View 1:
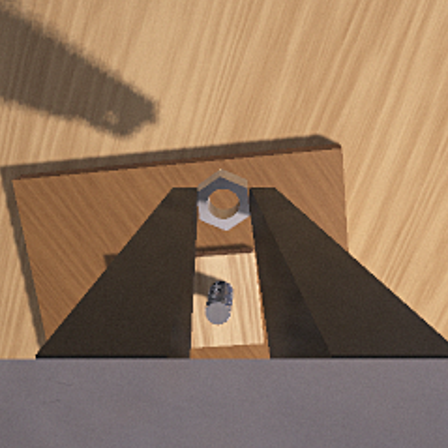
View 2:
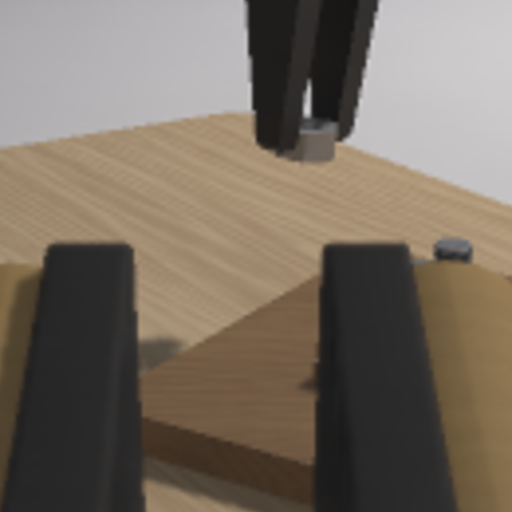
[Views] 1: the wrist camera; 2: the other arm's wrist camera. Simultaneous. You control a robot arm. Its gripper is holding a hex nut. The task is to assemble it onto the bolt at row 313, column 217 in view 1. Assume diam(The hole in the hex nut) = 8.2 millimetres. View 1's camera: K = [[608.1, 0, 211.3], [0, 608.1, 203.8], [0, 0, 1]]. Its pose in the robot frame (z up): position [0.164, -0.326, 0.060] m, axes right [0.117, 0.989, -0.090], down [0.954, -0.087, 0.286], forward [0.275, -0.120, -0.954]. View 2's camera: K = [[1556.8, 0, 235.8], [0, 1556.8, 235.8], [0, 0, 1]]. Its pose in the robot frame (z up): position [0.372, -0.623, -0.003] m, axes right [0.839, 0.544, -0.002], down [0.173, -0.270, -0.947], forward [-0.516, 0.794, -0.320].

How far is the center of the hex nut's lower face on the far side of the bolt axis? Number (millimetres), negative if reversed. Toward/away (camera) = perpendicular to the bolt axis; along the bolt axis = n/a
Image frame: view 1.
-40.0

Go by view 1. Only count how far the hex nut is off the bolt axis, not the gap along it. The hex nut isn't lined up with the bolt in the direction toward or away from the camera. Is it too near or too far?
Too near

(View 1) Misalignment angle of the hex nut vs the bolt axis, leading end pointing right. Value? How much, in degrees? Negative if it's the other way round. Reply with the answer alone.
-3
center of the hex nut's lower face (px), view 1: [224, 194]
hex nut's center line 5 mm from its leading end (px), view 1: [223, 201]
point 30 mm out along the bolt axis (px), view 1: [207, 367]
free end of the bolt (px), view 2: [453, 243]
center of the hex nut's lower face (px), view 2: [303, 154]
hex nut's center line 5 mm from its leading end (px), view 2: [305, 132]
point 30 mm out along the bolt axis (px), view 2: [459, 99]
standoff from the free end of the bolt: 11.0 mm
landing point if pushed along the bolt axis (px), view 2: [303, 203]
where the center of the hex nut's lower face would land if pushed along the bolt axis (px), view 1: [227, 184]
